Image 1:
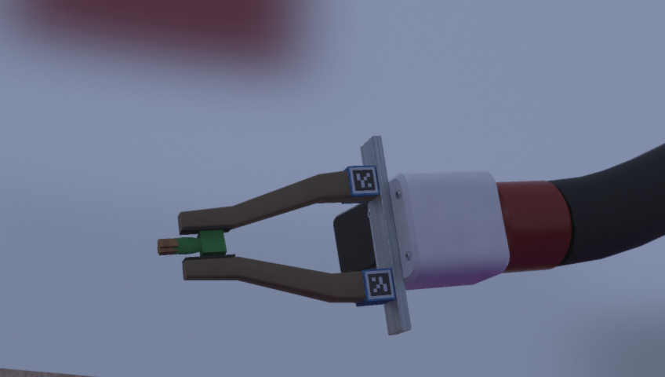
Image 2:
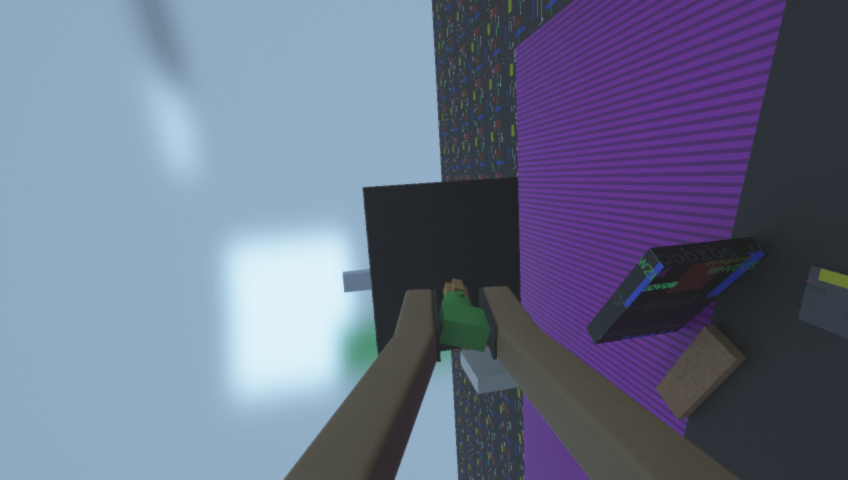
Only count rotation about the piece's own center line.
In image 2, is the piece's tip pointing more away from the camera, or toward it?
Away
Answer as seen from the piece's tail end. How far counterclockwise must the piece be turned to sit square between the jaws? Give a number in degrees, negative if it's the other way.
15.4
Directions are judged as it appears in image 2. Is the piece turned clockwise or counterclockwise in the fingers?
Clockwise
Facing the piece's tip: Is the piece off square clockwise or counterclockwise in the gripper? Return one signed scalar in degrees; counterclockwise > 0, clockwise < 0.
15.4
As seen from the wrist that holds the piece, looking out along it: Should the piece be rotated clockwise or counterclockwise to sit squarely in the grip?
Counterclockwise
